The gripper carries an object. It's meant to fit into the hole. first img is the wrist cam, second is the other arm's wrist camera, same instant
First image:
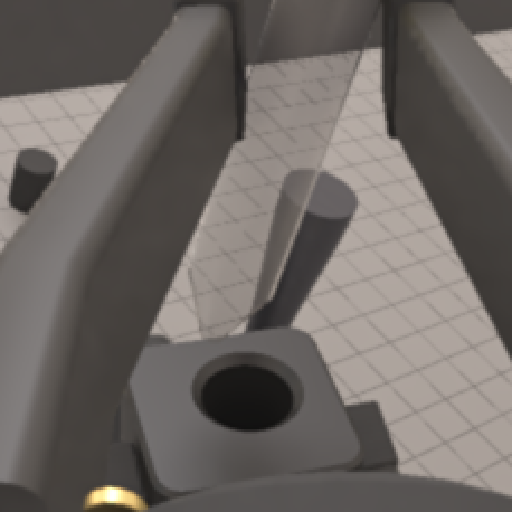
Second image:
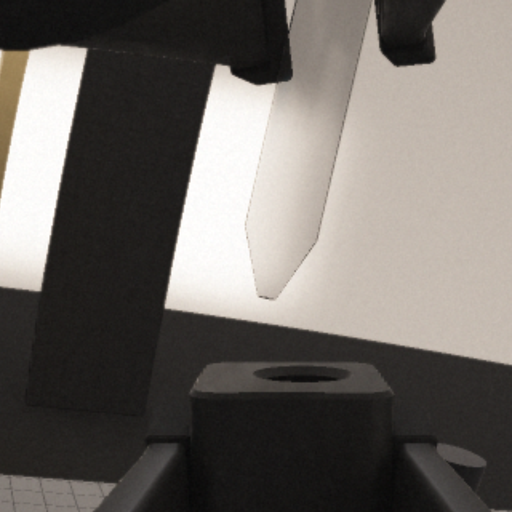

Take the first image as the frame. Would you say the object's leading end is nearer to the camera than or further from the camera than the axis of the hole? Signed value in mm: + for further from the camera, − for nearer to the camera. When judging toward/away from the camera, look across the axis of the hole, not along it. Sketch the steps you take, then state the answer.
The first image: tip at [211, 335], hole at [247, 390]
The second image: tip at [266, 298], hole at [303, 373]
Let g be the gap along the axis, d the offset away from the first image's camera, and s the offset to the right in the first image
s ≈ -7.5 mm
In the first image it looks 9.5 mm out along the axis: 0.69 g + 0.72 d + 0.02 s = 9.5
In the second image it looks 16.1 mm out along the axis: 0.99 g + 0.16 d - 0.05 s = 16.1
Solving: g = 16.2 mm, d = -2.2 mm
=> -2.2

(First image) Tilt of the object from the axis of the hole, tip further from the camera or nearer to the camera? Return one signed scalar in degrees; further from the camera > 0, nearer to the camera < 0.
-2

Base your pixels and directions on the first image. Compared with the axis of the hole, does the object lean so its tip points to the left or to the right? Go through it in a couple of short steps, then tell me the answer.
Tip at [211, 335]
50 mm back along its center line: [289, 110]
If it were straight, that would be at [223, 106]
The difference has a component of 66.8 px to the right
At about 6.27 px/mm, that's 66.8 / 6.27 = 10.7 mm
Its rear end leans asin(10.7 / 50) = 12° that way, so its tip points to the left
=> left

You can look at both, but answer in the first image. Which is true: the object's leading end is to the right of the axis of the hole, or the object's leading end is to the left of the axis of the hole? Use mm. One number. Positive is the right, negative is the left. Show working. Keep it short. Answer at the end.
Tip at [211, 335], hole at [247, 390]
Gap along the axis ≈ 16.3 mm
Pushed straight in, it lands at [208, 396]
Its miss has a component of 39.2 px to the left
Scale that way ≈ 5.21 px/mm
Offset = 39.2 / 5.21 = 7.5 mm
=> -7.5

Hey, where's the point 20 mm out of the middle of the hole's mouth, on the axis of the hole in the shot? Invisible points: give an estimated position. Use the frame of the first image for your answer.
[253, 315]

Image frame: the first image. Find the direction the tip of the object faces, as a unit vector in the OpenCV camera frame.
[-0.29, 0.86, 0.42]

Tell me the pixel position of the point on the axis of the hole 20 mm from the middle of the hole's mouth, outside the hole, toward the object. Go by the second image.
[303, 281]

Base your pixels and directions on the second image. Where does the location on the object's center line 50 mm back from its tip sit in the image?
[317, 70]

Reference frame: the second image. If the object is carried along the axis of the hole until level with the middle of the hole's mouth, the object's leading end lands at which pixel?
[266, 373]
